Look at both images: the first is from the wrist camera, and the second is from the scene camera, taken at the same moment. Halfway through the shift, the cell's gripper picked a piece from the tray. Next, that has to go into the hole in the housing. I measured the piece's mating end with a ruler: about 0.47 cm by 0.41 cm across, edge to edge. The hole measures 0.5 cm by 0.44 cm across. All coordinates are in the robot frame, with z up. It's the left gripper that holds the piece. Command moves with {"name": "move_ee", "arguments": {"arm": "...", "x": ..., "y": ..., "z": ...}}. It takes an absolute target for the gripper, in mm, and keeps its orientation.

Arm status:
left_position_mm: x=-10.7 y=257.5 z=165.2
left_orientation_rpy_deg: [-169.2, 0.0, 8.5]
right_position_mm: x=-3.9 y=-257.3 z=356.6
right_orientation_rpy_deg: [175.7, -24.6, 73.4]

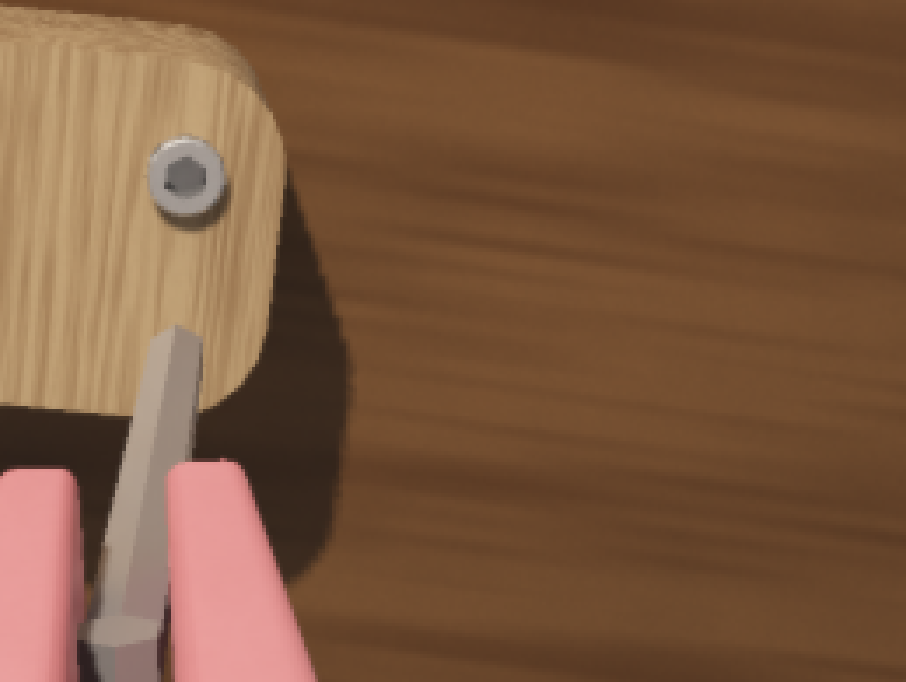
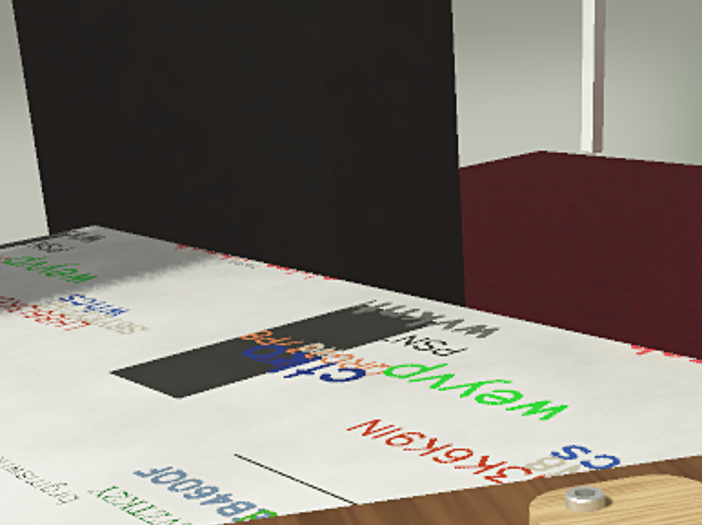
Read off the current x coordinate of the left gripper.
-10.7
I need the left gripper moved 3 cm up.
{"name": "move_ee", "arguments": {"arm": "left", "x": -10.7, "y": 257.5, "z": 195.2}}
